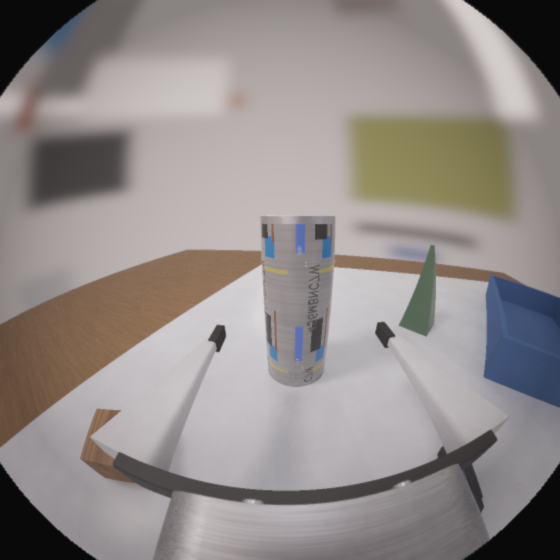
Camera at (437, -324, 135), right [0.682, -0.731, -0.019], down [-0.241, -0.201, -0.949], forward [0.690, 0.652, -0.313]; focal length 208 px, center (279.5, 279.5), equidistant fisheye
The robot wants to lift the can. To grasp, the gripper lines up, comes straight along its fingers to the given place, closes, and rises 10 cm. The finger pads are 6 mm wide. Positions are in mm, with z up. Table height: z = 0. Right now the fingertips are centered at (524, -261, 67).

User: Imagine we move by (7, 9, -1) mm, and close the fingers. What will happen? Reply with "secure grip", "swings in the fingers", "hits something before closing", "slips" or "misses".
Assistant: misses

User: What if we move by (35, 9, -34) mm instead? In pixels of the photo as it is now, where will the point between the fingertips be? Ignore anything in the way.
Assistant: (318, 344)

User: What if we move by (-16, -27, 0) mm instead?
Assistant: (327, 363)

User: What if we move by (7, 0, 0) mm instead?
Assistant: (310, 326)

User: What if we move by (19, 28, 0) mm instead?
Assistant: (288, 308)

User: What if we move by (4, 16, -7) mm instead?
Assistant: (287, 329)

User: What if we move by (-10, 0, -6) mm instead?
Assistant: (292, 347)

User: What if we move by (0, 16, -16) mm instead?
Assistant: (283, 343)
